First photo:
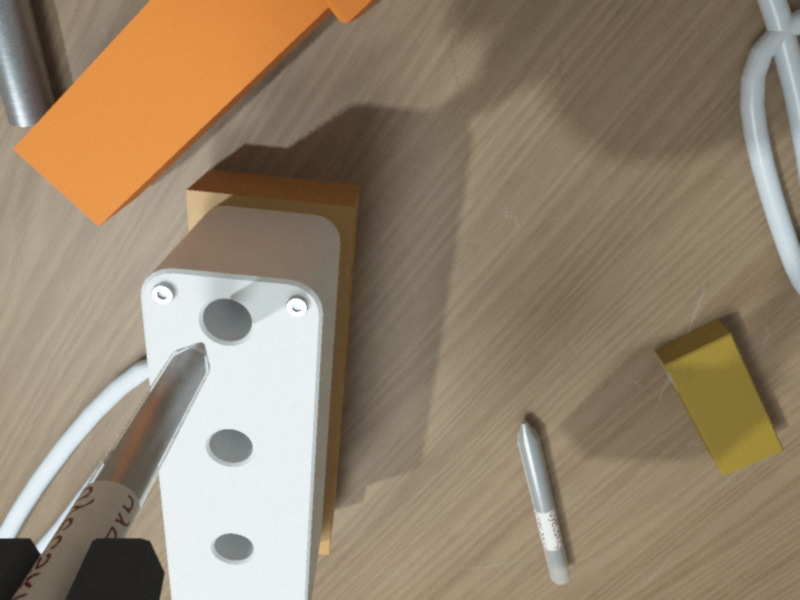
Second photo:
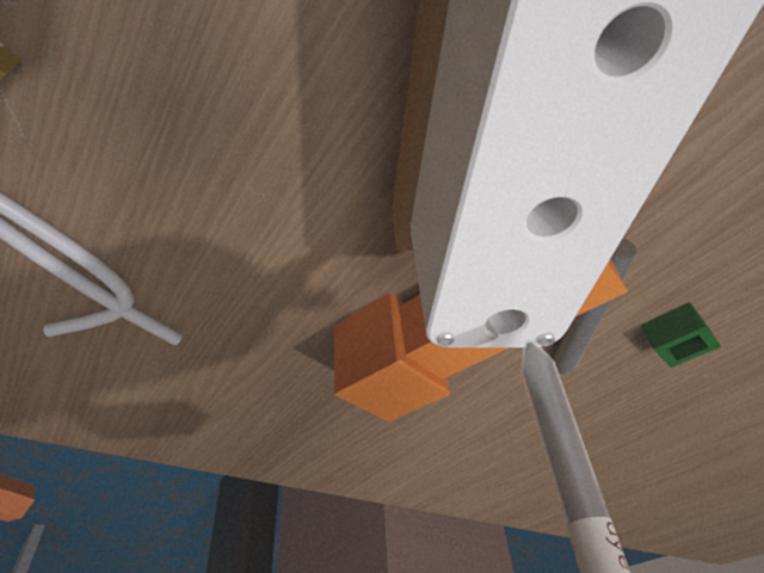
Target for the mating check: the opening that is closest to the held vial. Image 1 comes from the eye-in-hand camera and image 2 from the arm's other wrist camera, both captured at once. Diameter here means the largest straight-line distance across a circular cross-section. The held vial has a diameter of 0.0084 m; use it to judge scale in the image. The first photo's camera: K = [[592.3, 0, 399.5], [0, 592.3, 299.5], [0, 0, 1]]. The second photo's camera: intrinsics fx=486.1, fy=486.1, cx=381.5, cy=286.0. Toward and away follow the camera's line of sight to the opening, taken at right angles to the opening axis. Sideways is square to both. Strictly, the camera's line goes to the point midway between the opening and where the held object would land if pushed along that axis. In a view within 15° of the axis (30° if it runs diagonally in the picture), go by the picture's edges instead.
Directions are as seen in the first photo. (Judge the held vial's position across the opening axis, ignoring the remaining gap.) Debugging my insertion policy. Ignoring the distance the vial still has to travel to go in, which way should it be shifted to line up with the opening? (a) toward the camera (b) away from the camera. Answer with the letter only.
a

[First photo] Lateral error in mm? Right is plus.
-2.3 mm

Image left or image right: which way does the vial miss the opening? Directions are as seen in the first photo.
Image left

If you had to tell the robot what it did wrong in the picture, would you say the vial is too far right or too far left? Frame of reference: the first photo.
I'd say it's too far left.
